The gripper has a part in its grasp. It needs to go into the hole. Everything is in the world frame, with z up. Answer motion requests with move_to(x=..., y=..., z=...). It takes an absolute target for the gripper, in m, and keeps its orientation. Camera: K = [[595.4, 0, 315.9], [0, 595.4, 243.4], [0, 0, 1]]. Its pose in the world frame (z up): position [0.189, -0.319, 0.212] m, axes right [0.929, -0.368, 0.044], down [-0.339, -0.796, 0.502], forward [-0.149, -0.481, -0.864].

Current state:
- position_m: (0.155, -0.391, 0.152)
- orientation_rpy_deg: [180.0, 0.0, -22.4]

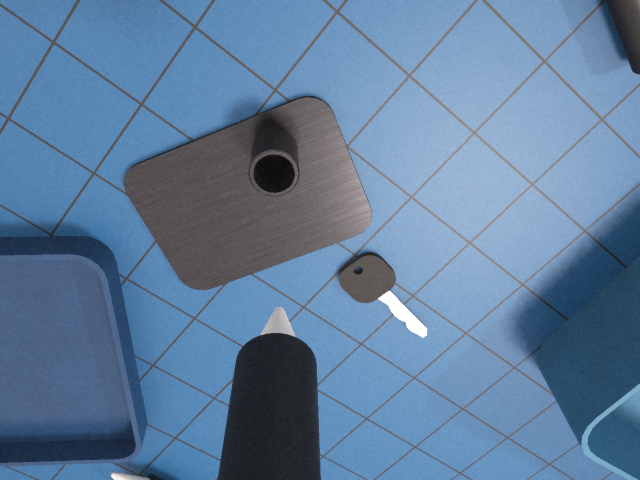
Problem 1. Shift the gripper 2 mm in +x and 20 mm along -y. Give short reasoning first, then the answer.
Now at (0.155, -0.391, 0.152)
Move by (0.002, -0.020, 0.000)
x: 0.155 + 0.002 = 0.157
y: -0.391 - 0.020 = -0.411
z: 0.152 + 0.000 = 0.152
Answer: move_to(x=0.157, y=-0.411, z=0.152)
